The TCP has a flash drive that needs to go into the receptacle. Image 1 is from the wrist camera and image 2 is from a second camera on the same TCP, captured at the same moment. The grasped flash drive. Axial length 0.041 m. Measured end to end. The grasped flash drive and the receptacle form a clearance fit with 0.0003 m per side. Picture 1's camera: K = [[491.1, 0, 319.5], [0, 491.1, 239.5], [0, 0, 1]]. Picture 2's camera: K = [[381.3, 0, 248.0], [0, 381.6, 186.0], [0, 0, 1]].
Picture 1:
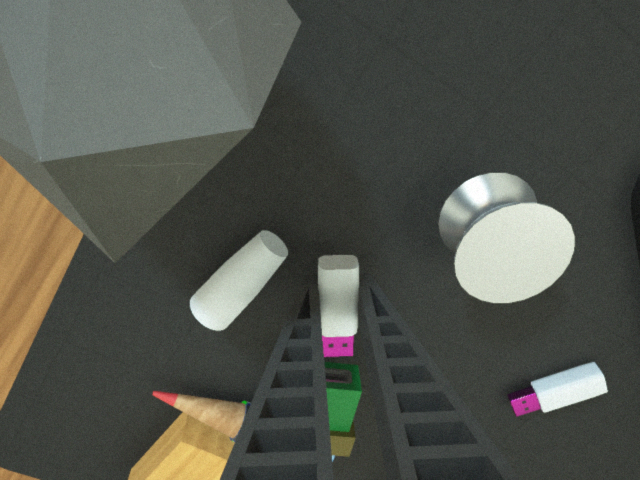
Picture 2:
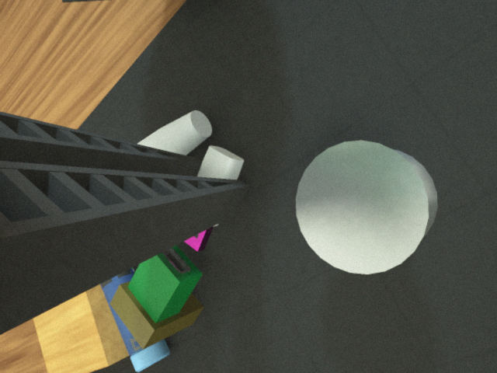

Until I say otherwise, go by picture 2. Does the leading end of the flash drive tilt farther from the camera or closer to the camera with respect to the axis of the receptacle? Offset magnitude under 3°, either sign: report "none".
Closer
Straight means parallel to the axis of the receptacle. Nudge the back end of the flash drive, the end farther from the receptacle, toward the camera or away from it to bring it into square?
Toward the camera
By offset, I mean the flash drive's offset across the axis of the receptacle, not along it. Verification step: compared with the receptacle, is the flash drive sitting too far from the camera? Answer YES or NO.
YES
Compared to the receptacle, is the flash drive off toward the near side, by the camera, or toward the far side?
Toward the far side, 3.2 mm.
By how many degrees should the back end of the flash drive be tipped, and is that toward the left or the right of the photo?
7°, toward the right.
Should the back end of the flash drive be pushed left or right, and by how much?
Right, 7°
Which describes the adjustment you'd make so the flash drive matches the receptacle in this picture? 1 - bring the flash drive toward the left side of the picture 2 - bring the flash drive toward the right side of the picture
1
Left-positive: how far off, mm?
-1.9 mm
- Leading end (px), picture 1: (337, 352)
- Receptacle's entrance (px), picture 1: (333, 375)
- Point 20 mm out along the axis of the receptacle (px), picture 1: (343, 337)
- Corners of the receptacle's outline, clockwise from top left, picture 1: (317, 368), (348, 371), (349, 381), (318, 378)
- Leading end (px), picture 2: (190, 243)
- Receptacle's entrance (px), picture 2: (175, 260)
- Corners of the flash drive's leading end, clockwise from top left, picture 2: (177, 236), (184, 235), (204, 250), (197, 251)
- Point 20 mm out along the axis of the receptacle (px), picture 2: (196, 223)
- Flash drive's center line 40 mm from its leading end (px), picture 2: (225, 156)
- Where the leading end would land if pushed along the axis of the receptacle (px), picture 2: (182, 258)
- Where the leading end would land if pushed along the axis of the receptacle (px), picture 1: (333, 368)
